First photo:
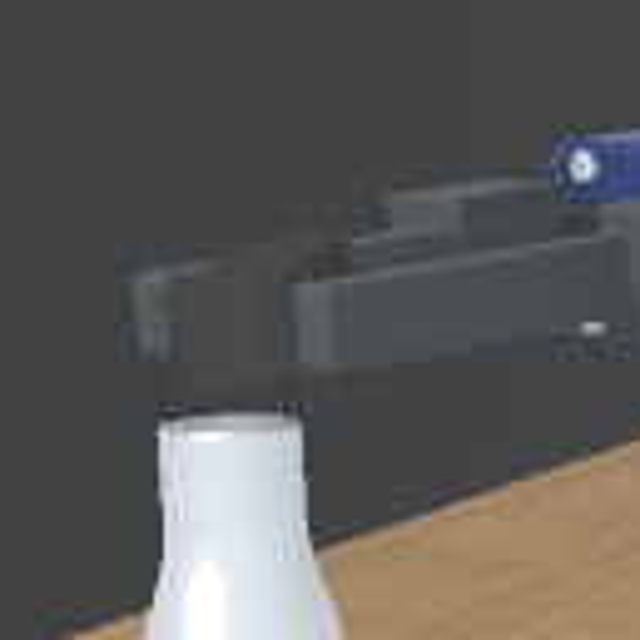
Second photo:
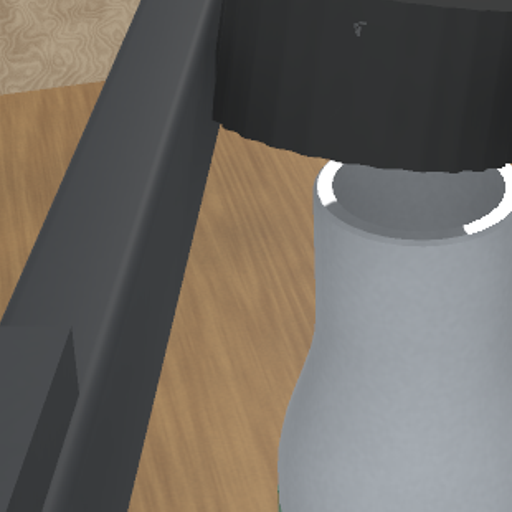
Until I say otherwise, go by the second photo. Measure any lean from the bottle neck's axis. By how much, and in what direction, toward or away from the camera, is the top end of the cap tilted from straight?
17° away from the camera
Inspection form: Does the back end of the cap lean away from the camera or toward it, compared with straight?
The back end leans 17° away from the camera.
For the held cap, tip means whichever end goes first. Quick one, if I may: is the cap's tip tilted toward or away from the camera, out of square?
Toward
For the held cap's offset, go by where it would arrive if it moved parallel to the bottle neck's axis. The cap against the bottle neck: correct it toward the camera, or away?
away
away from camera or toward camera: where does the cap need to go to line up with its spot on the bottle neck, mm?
away from camera, 7 mm
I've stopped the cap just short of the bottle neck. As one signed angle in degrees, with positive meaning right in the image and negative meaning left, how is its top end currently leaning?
8°
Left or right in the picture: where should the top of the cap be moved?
Left
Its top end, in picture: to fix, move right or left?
left
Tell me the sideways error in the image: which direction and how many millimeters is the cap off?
Left, 5 mm
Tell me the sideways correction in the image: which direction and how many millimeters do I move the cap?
Right, 5 mm
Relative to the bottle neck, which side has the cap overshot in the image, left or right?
Left
